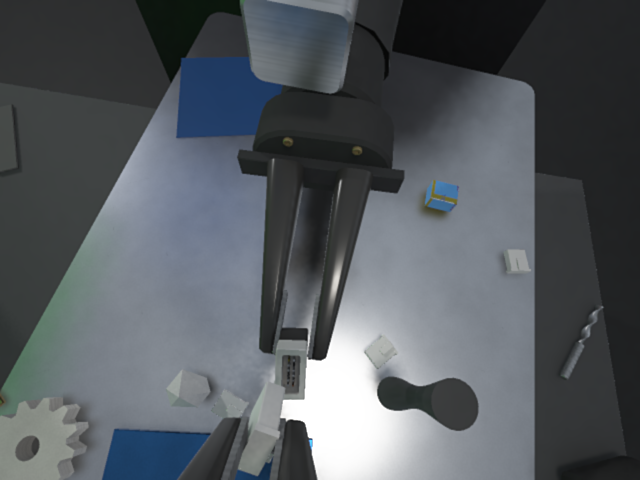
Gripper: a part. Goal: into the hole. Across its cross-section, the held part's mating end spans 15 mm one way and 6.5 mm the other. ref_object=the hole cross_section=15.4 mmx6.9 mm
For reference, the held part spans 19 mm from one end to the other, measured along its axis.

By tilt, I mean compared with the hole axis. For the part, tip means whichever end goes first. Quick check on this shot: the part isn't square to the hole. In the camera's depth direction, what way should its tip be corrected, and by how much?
Away from the camera, 16°
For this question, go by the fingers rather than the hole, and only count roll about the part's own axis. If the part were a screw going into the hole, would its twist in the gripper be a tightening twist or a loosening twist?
It would be a tightening twist of 21 degrees.
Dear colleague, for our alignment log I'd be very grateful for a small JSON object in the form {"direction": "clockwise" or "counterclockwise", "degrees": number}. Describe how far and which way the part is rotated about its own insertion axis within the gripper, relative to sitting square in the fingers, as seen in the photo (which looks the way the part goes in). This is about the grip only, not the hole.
{"direction": "clockwise", "degrees": 21}
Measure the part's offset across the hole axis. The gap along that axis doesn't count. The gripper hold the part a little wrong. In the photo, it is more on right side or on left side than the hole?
Left side
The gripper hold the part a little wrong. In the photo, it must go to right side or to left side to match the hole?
Right side
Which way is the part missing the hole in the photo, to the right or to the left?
It's missing it to the left.
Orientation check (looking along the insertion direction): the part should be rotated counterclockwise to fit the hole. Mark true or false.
True
